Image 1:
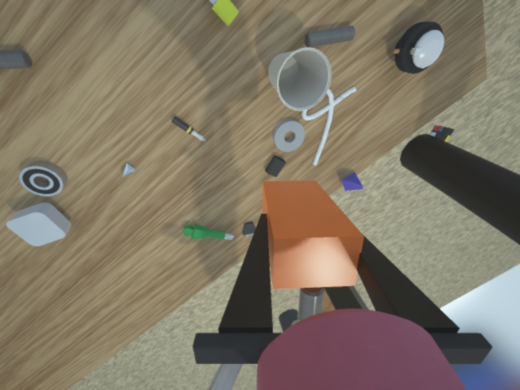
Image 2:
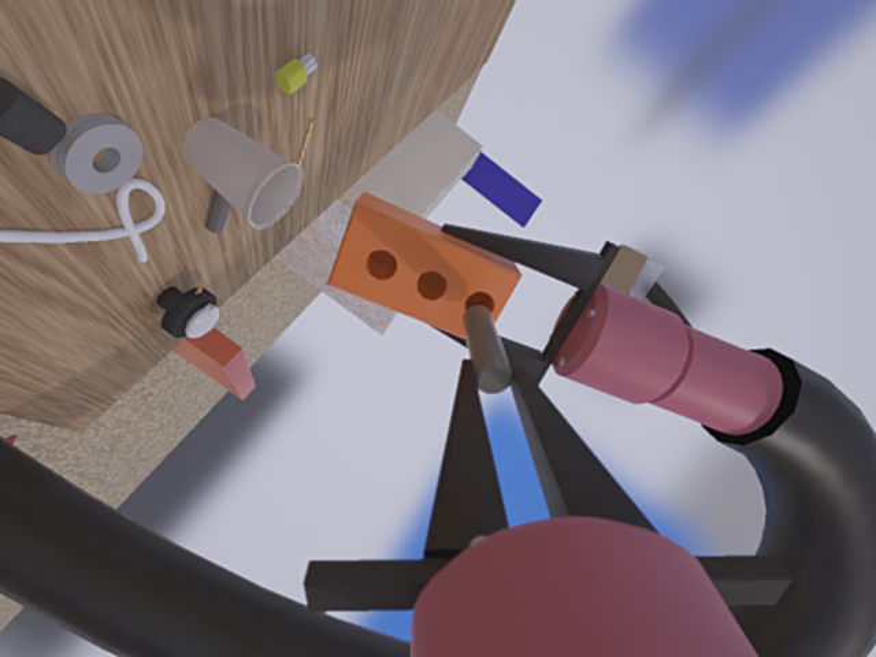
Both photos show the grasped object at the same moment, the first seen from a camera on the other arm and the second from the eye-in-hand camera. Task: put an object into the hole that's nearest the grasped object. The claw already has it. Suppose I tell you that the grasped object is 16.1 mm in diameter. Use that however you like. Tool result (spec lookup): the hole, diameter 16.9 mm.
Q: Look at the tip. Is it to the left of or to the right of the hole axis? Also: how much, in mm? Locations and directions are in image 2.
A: 3.1 mm left
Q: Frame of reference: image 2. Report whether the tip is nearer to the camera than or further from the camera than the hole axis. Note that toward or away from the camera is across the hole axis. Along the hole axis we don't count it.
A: further
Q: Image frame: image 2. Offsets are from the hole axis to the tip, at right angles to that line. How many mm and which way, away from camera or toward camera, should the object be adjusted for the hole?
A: 1.0 mm toward the camera.
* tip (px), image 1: (312, 285)
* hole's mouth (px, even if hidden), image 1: (310, 273)
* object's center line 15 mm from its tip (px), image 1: (310, 302)
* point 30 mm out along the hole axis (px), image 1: (306, 308)
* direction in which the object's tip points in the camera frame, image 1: [0.00, -0.93, -0.36]
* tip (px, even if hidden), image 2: (476, 317)
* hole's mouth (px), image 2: (479, 305)
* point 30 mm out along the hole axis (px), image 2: (486, 329)
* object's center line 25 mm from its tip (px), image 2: (482, 339)
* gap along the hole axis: 11.8 mm
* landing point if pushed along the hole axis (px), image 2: (474, 308)
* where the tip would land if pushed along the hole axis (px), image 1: (313, 271)
